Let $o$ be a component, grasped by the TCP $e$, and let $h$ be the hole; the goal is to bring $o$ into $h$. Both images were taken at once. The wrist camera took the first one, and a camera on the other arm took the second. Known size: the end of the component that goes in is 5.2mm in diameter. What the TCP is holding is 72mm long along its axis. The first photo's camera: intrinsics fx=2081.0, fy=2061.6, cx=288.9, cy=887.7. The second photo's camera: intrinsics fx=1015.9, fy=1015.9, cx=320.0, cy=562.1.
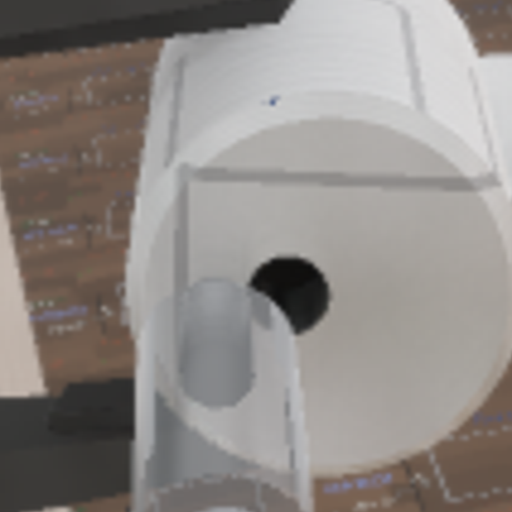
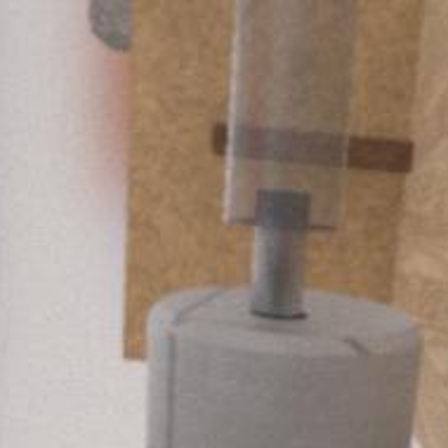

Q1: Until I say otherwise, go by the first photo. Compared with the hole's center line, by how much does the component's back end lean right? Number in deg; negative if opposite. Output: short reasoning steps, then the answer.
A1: Leading end at x=214, y=309
30 mm back along its center line: x=222, y=501
If it were straight, that would be at x=203, y=501
The difference has a component of 18.5 px right
At about 16.12 px/mm, that's 18.5 / 16.12 = 1.1 mm
Its back end leans asin(1.1 / 30) = 2° that way, so its leading end points left
=> +2
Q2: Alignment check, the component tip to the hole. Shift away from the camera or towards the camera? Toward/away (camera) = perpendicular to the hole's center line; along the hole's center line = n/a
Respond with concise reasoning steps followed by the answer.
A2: The first photo: leading end at x=214, y=309, hole at x=288, y=296
The second photo: leading end at x=275, y=311, hole at x=279, y=313
Let g be the gap along the axis, d the offset away from the first photo's camera, and s the offset to the right in the first photo
s ≈ -5.4 mm
In the first photo it looks 0.9 mm out along the axis: 0.38 g + 0.92 d + 0.04 s = 0.9
In the second photo it looks 0.2 mm out along the axis: 0.98 g - 0.04 d + 0.18 s = 0.2
Solving: g = 1.2 mm, d = 0.7 mm
=> Towards
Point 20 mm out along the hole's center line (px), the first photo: x=289, y=414
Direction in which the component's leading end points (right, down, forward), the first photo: [-0.04, -0.62, 0.78]
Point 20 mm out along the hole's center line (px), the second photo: x=293, y=106
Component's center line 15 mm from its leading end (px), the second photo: x=287, y=149
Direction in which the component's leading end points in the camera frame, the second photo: [-0.09, 0.92, 0.38]
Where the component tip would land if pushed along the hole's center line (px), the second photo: x=275, y=323
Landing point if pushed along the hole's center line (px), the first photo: x=215, y=302
